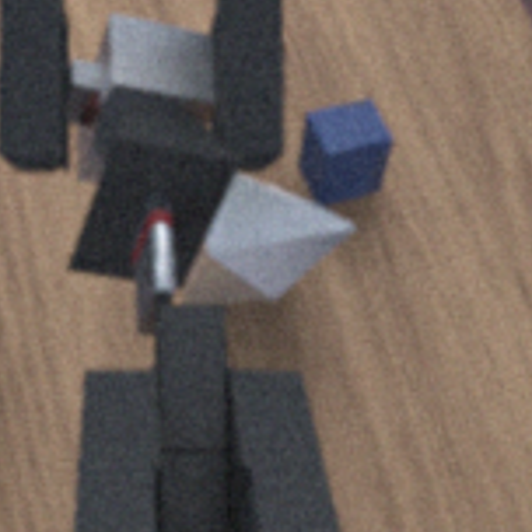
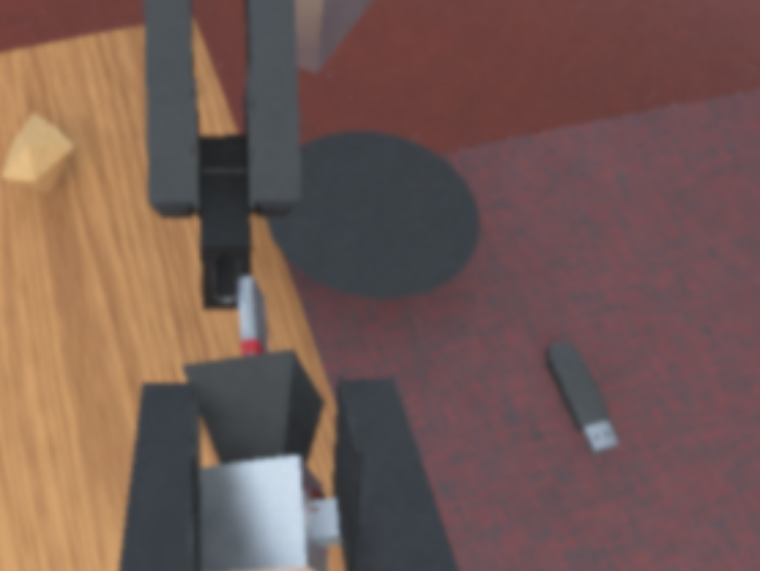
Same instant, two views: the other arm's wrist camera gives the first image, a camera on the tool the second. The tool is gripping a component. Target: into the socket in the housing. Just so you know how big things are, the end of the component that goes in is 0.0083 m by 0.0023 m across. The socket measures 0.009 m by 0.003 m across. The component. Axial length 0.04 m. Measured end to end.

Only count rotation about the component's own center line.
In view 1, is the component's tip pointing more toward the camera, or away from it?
Toward
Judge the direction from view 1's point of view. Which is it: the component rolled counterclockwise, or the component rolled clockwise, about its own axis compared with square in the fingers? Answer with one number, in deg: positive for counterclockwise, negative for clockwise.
-16
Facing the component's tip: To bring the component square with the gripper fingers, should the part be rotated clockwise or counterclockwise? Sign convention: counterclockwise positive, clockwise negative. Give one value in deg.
+16
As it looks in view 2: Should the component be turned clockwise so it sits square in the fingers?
Yes
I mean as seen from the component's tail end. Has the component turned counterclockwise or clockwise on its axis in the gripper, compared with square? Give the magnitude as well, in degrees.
16° counterclockwise
